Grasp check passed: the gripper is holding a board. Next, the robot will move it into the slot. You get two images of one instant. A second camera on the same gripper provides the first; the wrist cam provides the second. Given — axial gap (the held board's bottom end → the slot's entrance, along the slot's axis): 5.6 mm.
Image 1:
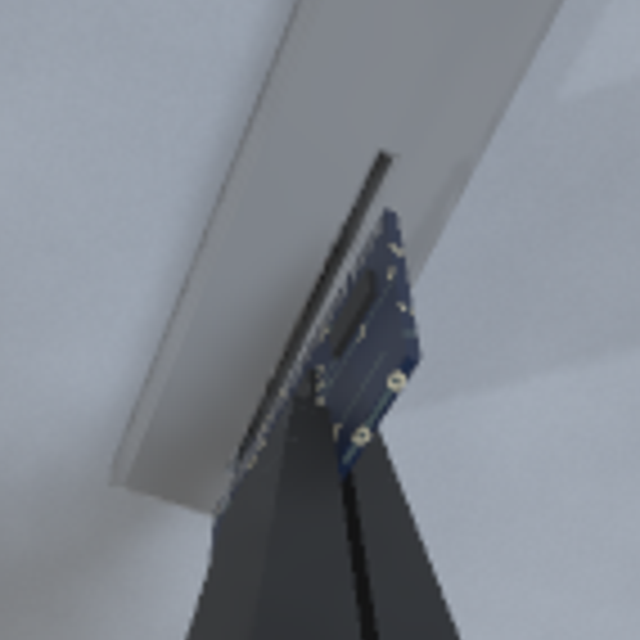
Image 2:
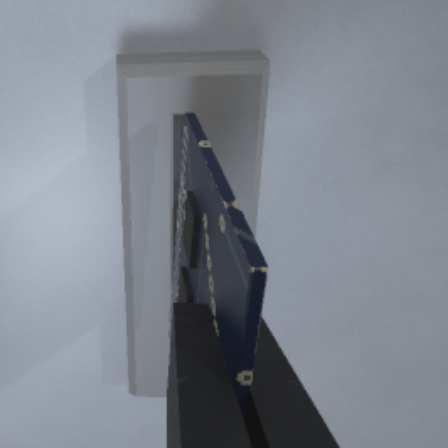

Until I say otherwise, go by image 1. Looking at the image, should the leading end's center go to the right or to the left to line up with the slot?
right

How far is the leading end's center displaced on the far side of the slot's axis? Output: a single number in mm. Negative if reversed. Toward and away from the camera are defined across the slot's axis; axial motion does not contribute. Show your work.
Image 1: leading end at [297, 374], slot at [303, 330]
Image 2: leading end at [180, 233], slot at [178, 227]
Let g be the gap along the axis, d the offset away from image 1's camera, and s the offset to the right in image 1
s ≈ -1.3 mm
In image 1 it looks 5.4 mm out along the axis: 0.47 g + 0.88 d + 0.01 s = 5.4
In image 2 it looks 1.1 mm out along the axis: 0.66 g - 0.71 d + 0.25 s = 1.1
Solving: g = 5.6 mm, d = 3.2 mm
Final answer: 3.2

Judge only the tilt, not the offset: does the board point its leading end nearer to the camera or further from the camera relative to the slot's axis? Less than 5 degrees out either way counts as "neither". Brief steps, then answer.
Leading end at [297, 374]
10 mm back along its center line: [297, 417]
If it were straight, that would be at [301, 416]
The difference has a component of 0.6 px further from the camera
At about 7.08 px/mm, that's 0.6 / 7.08 = 0.1 mm
Its rear end leans asin(0.1 / 10) = 1° that way, so its leading end points nearer to the camera
Final answer: neither

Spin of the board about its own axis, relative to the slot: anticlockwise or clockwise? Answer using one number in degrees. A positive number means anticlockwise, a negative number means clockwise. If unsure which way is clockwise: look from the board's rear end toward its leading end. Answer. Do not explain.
-3
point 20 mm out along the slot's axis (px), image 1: [312, 412]
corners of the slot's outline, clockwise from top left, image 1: [378, 154], [393, 161], [241, 476], [228, 472]
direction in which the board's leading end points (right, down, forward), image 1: [0.00, -0.61, 0.79]
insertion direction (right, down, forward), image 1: [-0.05, -0.60, 0.80]
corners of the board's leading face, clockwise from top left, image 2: [184, 114], [194, 114], [177, 333], [169, 333]
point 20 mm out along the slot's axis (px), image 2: [194, 319]
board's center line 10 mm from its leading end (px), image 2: [191, 277]
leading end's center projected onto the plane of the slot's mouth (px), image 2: [176, 213]
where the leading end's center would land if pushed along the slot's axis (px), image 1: [295, 353]
